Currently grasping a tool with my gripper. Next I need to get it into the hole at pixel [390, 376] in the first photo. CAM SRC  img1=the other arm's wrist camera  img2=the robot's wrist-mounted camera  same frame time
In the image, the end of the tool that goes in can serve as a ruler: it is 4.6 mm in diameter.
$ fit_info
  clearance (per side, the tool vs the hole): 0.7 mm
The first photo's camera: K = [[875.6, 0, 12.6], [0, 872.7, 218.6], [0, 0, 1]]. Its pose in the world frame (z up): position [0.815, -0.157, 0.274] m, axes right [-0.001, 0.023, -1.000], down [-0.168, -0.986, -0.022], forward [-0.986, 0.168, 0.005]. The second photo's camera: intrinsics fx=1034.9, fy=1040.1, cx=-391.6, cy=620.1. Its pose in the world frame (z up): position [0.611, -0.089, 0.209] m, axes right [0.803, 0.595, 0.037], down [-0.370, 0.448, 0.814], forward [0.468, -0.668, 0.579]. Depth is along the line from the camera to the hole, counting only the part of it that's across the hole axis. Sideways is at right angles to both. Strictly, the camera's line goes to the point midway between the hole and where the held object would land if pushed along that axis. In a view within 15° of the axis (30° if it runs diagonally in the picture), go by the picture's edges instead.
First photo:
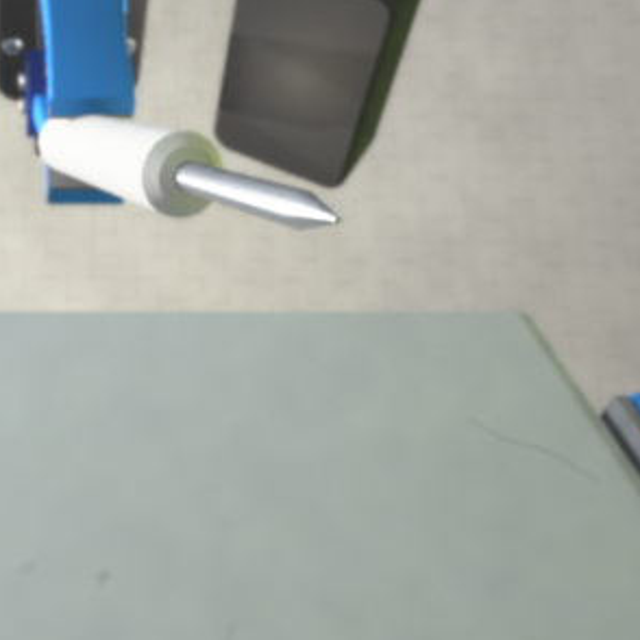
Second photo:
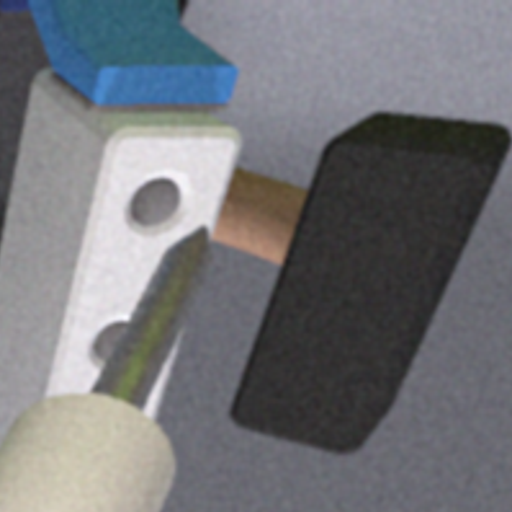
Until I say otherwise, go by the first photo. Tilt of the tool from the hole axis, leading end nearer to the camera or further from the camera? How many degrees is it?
17° nearer
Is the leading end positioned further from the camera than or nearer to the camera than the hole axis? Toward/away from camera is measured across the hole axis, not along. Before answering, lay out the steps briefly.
The first photo: leading end at (338, 220), hole at (390, 376)
The second photo: leading end at (203, 227), hole at (157, 204)
Let g be the gap along the axis, d the offset away from the first photo's camera, and s the offset to the right in the first photo
s ≈ 1.6 mm
In the first photo it looks 16.6 mm out along the axis: 0.78 g - 0.62 d + 0.01 s = 16.6
In the second photo it looks 5.0 mm out along the axis: 0.41 g - 0.91 d - 0.07 s = 5.0
Solving: g = 26.2 mm, d = 6.2 mm
Answer: Further
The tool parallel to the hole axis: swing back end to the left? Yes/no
No
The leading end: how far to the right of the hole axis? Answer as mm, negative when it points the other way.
1.6
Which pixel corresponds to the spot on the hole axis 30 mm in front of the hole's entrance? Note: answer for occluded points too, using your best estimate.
(293, 163)
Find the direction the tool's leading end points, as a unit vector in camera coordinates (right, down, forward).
[0.22, 0.17, -0.96]
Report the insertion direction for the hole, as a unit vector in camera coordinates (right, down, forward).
[0.00, 0.61, -0.79]
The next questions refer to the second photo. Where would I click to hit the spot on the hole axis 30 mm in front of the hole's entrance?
(250, 285)
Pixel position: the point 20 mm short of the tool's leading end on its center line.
(150, 332)
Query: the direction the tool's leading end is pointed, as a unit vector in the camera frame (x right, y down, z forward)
[0.54, -0.67, 0.51]
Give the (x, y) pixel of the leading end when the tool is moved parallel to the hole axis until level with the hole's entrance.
(129, 164)
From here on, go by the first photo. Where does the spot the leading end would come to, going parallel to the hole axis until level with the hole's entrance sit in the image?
(432, 414)
